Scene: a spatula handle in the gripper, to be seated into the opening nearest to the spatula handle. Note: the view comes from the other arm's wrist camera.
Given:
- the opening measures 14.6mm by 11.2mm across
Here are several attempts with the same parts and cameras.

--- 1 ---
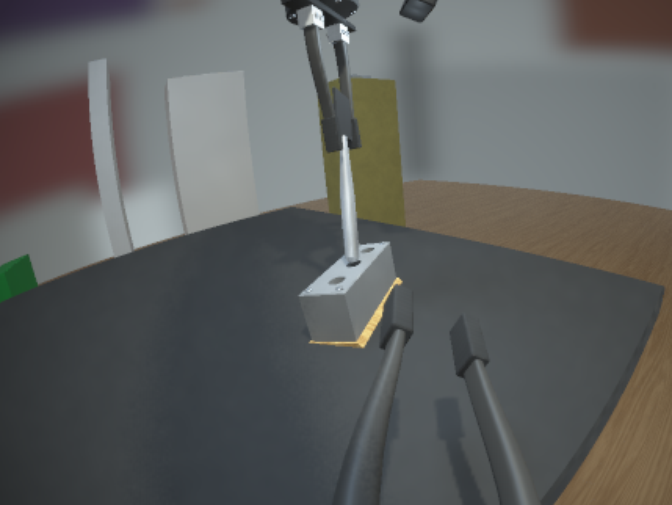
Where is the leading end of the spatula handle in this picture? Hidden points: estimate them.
(352, 262)
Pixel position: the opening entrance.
(353, 263)
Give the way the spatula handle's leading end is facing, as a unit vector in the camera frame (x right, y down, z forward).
[0.09, 0.99, 0.06]

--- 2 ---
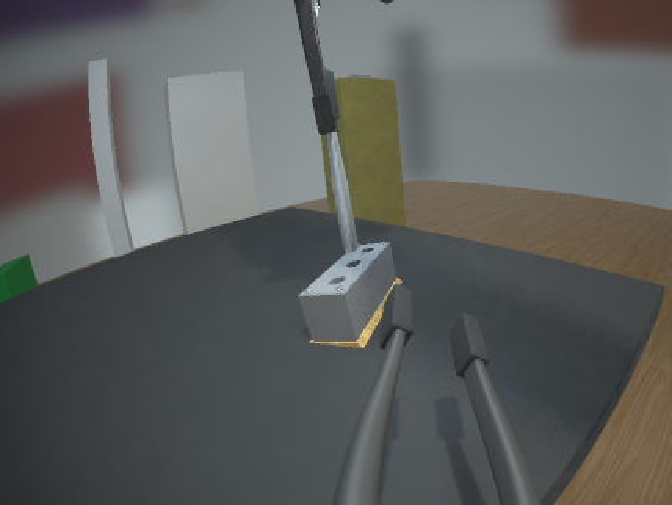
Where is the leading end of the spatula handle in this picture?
(351, 251)
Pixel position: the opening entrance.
(353, 263)
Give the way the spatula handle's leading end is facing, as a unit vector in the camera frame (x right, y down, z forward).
[0.14, 0.95, 0.29]
